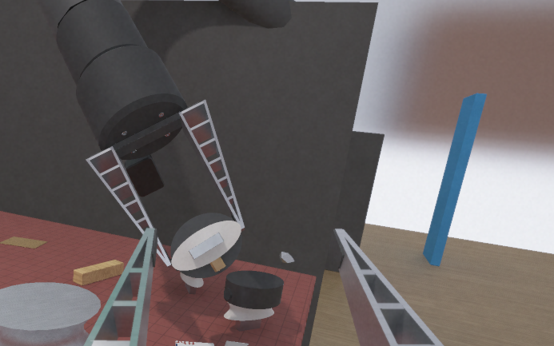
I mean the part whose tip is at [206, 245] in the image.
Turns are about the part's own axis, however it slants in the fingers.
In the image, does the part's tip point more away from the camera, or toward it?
Toward
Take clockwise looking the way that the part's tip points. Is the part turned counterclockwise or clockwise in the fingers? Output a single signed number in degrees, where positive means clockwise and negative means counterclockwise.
4.6
